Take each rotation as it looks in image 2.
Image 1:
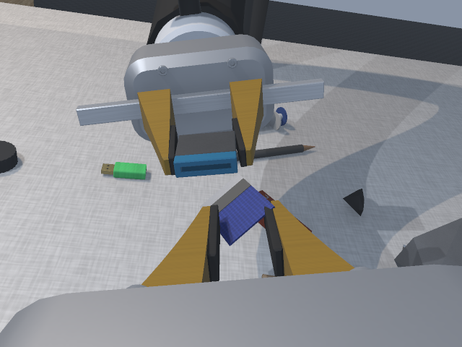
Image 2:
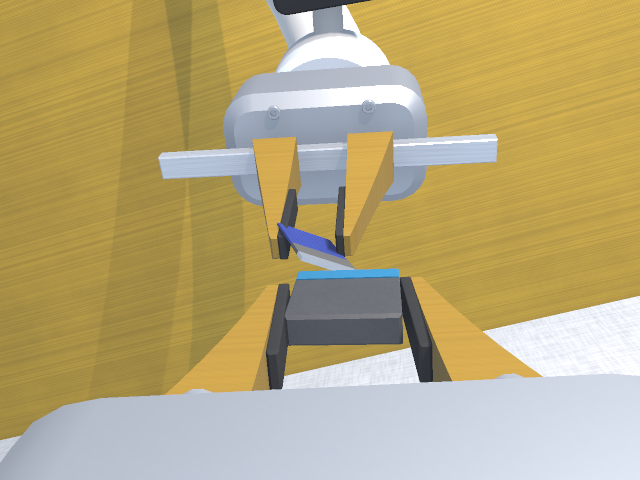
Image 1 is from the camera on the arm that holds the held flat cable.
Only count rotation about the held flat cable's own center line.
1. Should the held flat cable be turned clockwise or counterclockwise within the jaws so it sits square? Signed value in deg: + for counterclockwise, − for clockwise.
29.3
